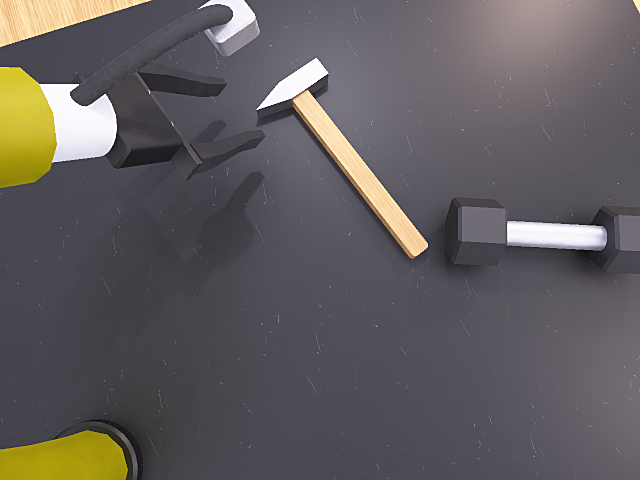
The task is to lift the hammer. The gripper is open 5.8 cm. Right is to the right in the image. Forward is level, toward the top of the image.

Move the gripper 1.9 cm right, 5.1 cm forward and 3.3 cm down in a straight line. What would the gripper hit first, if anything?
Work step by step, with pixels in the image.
Path of the gripper's tip: (238, 112) to (261, 80)
Height above the table: 4.3 cm to 1.0 cm
After 5.0 cm, a finger hits the hammer at (277, 102).
Answer: The hammer
